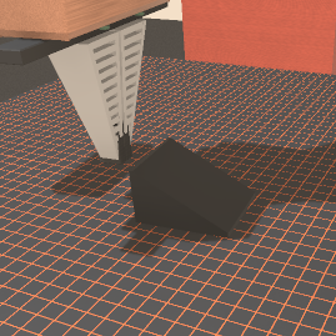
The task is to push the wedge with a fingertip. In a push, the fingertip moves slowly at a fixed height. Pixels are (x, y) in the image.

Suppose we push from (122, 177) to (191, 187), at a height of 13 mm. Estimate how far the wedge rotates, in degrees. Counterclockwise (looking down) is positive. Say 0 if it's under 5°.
0
